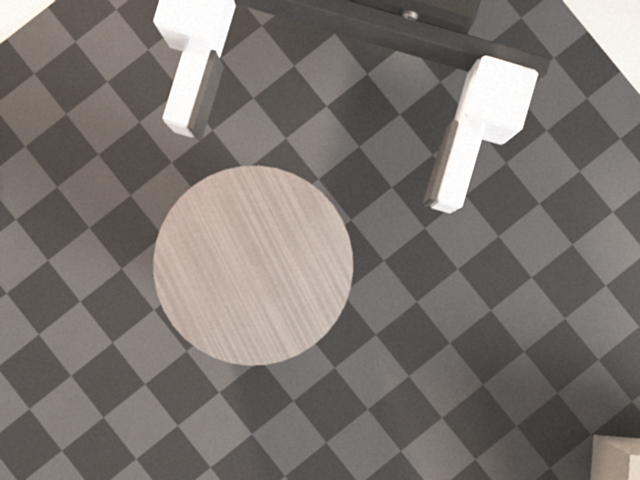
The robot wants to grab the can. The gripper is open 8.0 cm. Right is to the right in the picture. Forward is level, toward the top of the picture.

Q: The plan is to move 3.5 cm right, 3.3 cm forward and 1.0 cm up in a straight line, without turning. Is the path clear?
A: Yes
